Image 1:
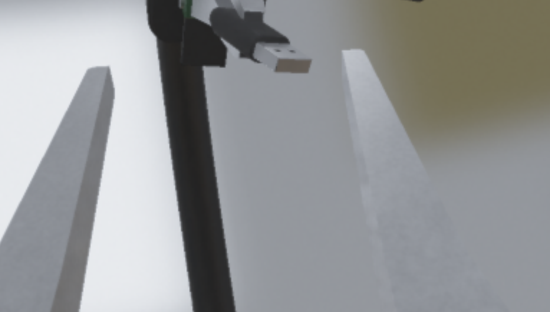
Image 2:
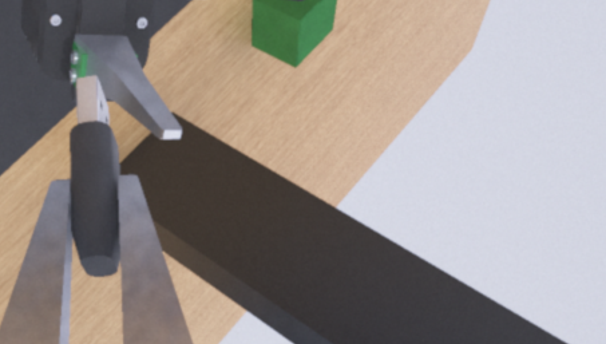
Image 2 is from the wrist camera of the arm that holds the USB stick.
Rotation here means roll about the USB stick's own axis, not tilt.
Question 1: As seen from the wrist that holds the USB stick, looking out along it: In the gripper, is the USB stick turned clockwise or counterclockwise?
Counterclockwise
